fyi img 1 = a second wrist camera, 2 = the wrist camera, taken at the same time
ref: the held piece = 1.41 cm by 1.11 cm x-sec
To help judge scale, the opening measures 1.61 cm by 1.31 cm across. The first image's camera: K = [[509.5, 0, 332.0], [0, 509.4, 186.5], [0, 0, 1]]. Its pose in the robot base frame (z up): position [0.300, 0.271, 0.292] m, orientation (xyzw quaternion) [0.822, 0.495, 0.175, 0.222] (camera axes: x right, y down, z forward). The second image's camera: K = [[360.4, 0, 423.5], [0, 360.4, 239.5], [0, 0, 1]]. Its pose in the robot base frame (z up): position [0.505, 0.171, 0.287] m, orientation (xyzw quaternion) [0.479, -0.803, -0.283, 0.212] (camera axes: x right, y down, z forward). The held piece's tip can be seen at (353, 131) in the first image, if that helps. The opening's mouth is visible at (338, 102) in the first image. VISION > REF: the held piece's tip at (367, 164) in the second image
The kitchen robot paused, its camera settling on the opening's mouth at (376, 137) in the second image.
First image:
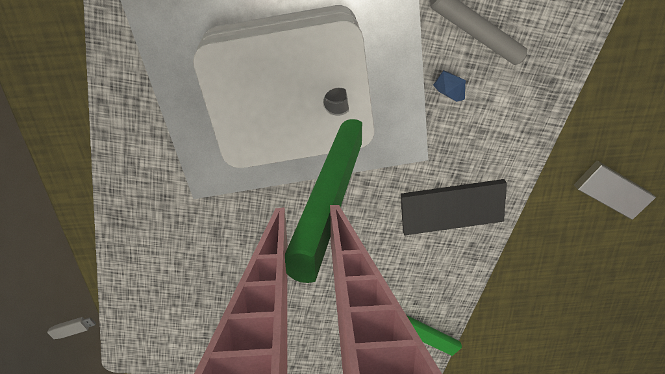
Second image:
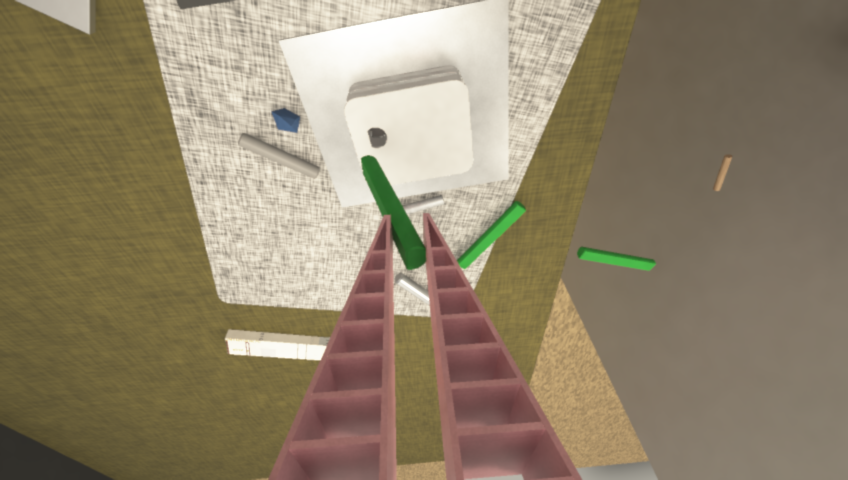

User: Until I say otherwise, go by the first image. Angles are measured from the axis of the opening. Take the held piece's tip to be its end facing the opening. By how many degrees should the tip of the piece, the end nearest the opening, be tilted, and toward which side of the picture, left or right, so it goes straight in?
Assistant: 15.7° to the left
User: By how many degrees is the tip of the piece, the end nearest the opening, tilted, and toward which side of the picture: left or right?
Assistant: 15.7° to the right
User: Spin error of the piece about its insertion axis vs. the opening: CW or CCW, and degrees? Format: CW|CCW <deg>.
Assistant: CW 8.1
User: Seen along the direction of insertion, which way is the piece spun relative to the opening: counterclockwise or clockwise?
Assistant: It's spun clockwise.
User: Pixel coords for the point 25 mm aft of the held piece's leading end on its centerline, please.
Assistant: (344, 157)
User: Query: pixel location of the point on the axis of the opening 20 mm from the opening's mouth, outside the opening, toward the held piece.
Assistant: (341, 117)
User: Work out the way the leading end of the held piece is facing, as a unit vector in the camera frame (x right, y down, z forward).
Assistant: [0.21, -0.55, 0.81]
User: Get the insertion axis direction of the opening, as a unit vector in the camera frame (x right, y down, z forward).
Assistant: [-0.07, -0.54, 0.84]
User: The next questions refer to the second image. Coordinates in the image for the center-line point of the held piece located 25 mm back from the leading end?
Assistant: (376, 183)
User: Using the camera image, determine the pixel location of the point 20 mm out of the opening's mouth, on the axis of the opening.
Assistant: (375, 150)
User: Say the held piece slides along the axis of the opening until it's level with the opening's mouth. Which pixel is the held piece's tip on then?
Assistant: (369, 139)
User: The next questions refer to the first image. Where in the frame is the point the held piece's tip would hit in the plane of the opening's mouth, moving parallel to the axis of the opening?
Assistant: (346, 100)
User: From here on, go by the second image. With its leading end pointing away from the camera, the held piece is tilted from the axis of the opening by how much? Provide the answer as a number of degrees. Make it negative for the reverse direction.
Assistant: 3.9
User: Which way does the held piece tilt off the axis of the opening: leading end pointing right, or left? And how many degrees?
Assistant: 15.4 degrees left
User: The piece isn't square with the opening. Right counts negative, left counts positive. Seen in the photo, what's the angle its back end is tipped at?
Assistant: -15.4°
